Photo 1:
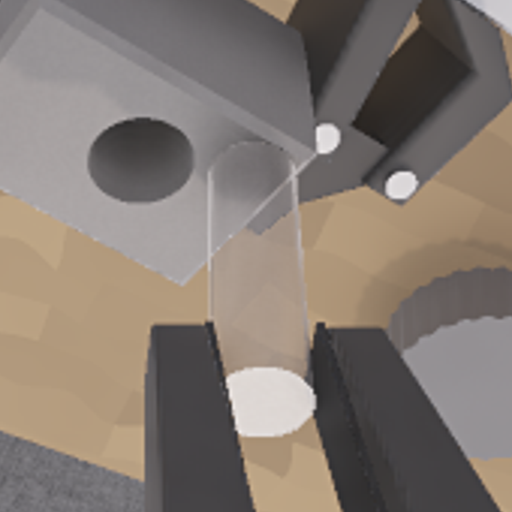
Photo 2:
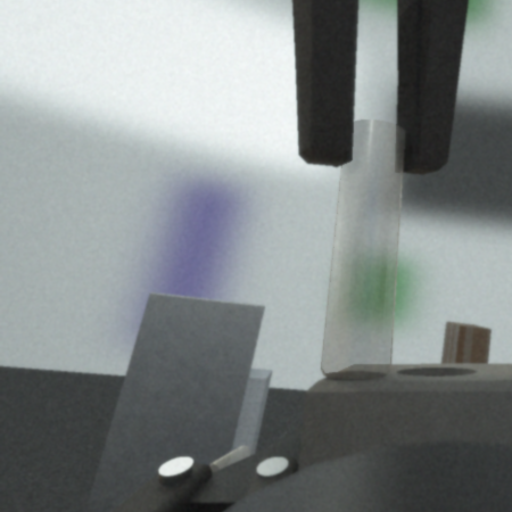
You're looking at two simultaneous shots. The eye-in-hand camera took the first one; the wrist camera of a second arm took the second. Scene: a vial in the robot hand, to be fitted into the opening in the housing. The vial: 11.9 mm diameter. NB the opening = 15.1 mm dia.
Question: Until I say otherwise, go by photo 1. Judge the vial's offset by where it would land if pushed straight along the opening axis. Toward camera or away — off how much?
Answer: 2.9 mm away from the camera.
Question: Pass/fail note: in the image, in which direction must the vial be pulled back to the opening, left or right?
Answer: Left
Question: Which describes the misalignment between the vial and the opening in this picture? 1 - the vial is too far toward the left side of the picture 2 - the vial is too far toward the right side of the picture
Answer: 2
